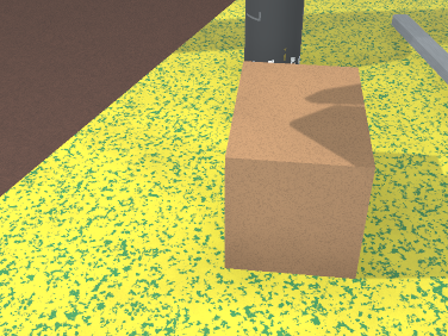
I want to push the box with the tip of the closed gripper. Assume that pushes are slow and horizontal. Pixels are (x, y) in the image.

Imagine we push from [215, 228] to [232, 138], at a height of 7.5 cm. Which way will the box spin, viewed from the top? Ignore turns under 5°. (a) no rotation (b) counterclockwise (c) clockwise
c
